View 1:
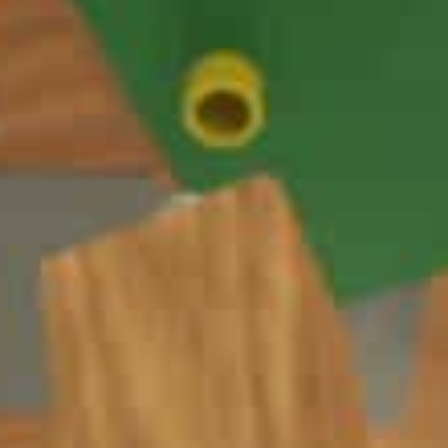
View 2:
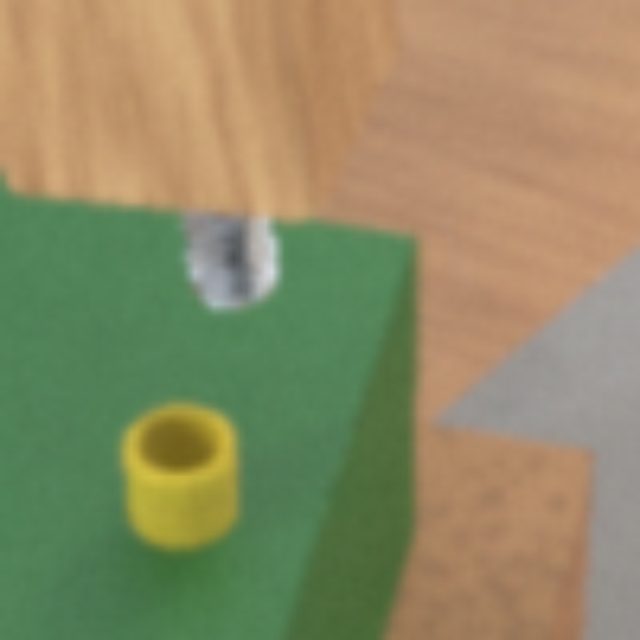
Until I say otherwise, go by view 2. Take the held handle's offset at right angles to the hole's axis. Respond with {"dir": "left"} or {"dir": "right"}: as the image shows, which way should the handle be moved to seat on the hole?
{"dir": "left"}
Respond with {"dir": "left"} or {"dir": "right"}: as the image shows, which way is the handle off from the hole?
{"dir": "right"}
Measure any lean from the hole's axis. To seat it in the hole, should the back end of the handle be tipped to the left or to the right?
right
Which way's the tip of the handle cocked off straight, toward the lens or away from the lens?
Toward
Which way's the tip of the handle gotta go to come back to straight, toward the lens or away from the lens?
Away
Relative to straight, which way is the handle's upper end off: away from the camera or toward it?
Its upper end is off away from the camera.
